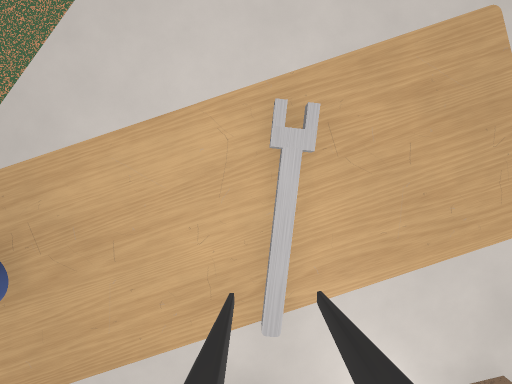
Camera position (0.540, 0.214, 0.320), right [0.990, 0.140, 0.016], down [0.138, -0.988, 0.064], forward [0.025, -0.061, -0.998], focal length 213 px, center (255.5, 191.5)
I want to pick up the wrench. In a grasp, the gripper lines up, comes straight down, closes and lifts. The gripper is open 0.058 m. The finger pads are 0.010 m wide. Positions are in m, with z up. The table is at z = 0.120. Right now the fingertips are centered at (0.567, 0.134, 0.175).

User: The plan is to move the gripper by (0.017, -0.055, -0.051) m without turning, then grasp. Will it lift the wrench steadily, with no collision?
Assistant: No.

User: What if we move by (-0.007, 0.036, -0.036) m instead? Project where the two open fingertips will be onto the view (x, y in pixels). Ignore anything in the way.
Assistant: (235, 233) and (302, 232)
